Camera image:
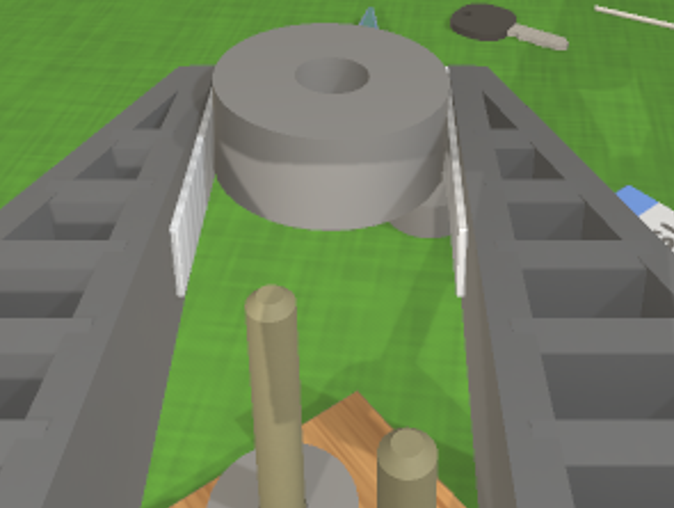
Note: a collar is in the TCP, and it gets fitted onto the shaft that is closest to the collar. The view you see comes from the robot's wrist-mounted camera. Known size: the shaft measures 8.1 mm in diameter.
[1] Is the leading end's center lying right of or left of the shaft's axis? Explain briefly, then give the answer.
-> Leading end at [329, 160], shaft at [407, 443]
Gap along the axis ≈ 42.6 mm
Pushed straight on, it lands at [336, 419]
Its miss has a component of 71.2 px left
Scale that way ≈ 7.44 px/mm
Offset = 71.2 / 7.44 = 9.6 mm
Final answer: Left
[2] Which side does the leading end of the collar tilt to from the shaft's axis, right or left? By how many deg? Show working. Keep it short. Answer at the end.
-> Leading end at [329, 160]
10 mm back along its center line: [331, 86]
If it were straight, that would be at [327, 87]
The difference has a component of 4.5 px right
At about 8.71 px/mm, that's 4.5 / 8.71 = 0.5 mm
Its top leans asin(0.5 / 10) = 3° that way, so its leading end points left
Final answer: Left, 3 deg
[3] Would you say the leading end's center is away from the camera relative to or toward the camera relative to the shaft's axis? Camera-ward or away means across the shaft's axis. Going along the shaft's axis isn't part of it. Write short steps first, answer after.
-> Leading end at [329, 160], shaft at [407, 443]
Gap along the axis ≈ 42.6 mm
Pushed straight on, it lands at [336, 419]
Its miss has a component of 24.3 px away from the camera
Scale that way ≈ 6.34 px/mm
Offset = 24.3 / 6.34 = 3.8 mm
Final answer: Away
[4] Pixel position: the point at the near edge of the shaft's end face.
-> [408, 457]
